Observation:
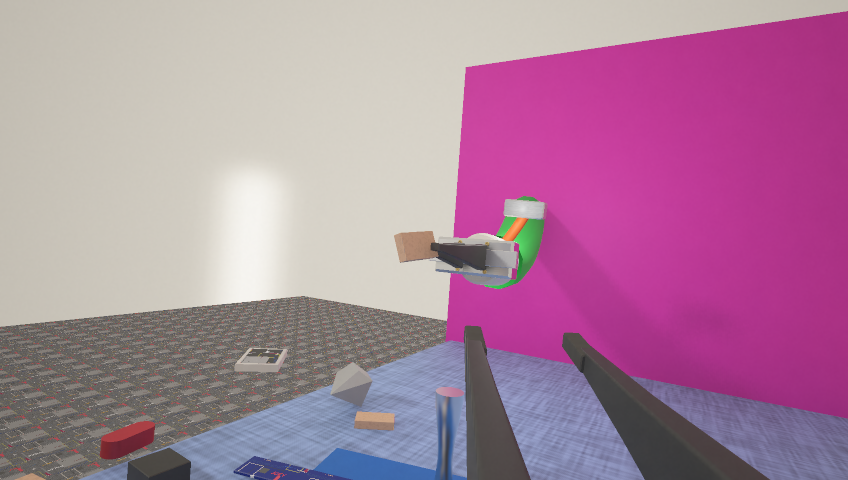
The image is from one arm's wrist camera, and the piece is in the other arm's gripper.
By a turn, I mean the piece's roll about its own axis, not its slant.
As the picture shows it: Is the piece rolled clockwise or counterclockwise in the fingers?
Counterclockwise
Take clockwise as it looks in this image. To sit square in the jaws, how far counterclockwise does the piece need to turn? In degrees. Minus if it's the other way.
-18.8
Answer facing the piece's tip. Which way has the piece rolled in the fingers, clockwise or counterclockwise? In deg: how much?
18.8° counterclockwise
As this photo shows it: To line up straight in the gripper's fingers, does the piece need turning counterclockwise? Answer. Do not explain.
No
